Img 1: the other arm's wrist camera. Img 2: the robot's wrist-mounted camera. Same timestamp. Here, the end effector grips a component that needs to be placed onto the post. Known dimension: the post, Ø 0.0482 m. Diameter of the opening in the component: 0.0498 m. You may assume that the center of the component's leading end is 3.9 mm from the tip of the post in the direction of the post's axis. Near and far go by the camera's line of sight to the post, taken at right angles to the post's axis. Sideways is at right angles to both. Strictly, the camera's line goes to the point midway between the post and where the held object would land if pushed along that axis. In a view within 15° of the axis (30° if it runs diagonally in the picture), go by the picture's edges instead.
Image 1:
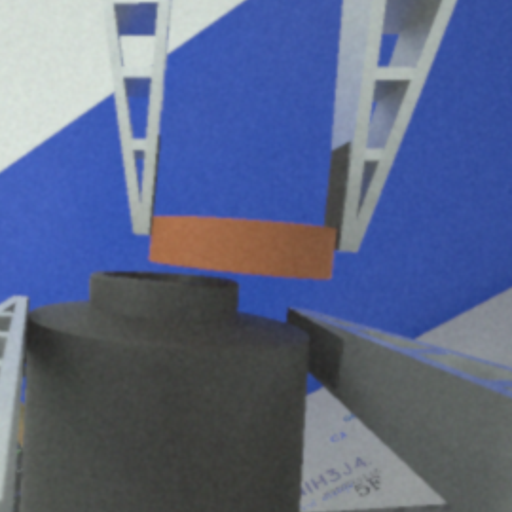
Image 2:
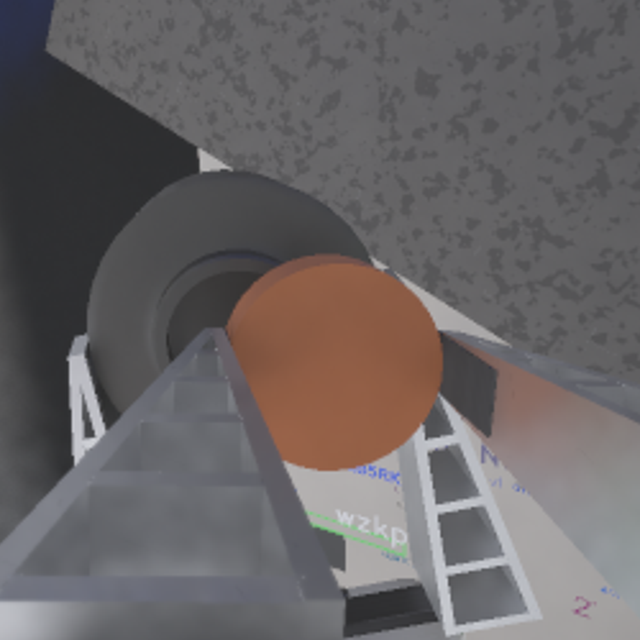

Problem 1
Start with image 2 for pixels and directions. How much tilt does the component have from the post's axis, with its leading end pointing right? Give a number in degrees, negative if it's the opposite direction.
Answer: -2.3
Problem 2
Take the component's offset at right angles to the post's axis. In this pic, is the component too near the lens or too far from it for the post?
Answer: Too far
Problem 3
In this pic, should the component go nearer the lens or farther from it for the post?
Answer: Nearer
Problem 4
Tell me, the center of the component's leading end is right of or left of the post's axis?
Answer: Right
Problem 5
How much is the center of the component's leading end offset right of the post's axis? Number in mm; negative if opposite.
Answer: 19.8
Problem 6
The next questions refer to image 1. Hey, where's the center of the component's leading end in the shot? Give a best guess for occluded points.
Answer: [234, 268]
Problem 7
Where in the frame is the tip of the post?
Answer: [162, 276]
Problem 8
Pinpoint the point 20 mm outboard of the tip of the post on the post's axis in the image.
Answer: [165, 216]
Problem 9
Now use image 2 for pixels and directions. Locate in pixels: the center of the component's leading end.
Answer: [321, 353]
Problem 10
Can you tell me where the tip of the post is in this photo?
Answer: [238, 341]
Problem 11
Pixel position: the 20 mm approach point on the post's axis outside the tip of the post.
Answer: [242, 363]
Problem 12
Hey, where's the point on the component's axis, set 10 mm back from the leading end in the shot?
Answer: [330, 364]
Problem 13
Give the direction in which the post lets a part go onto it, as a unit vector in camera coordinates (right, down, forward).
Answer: [0.03, -0.19, 0.98]
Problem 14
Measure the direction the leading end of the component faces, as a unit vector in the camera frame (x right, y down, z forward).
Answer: [-0.02, -0.19, 0.98]
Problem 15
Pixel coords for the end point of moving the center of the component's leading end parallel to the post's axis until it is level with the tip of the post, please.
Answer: [319, 348]
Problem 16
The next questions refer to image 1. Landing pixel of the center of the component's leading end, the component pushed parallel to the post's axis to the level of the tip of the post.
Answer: [233, 280]
